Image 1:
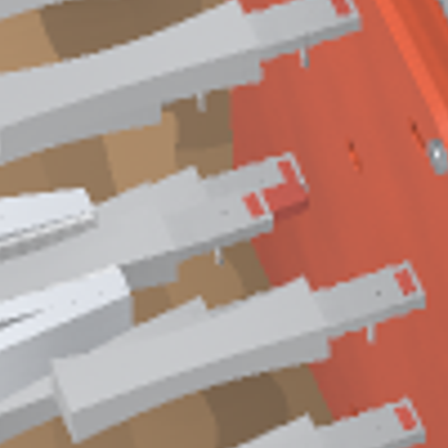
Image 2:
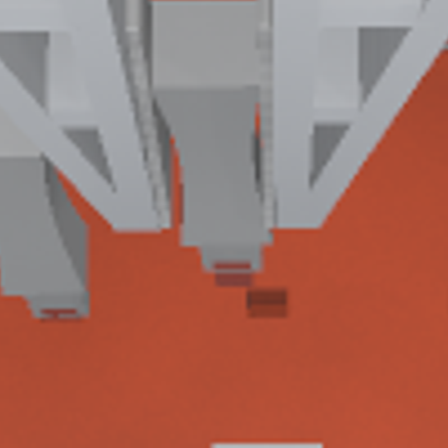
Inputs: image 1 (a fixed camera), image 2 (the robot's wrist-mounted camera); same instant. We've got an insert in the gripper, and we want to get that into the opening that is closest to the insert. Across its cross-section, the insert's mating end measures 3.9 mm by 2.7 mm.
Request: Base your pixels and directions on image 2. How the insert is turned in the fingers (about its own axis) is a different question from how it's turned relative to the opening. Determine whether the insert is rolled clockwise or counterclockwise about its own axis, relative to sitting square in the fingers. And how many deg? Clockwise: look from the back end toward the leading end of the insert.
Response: Hard to tell from this view: probably between 24.0° clockwise and 8.0° counterclockwise. A closer look or another angle would help.
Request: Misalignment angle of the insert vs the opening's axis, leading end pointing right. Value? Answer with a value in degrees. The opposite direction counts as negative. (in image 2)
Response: 1.1
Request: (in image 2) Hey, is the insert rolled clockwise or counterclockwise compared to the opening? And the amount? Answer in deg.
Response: Unclear from this view: probably between 19.0° clockwise and 13.0° counterclockwise. A closer look or another angle would help.
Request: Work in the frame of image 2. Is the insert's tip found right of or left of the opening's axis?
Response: Left
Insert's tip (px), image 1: (304, 194)
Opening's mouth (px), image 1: (354, 156)
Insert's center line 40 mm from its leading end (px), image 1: (19, 289)
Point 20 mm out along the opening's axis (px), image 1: (214, 201)
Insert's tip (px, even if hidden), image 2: (235, 276)
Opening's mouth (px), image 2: (267, 302)
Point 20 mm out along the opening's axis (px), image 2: (266, 238)
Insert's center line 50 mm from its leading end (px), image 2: (208, 69)
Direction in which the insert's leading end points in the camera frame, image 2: [0.00, 0.28, 0.96]
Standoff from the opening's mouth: 9 mm
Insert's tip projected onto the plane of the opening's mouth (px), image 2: (236, 302)
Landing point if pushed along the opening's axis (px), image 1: (363, 175)
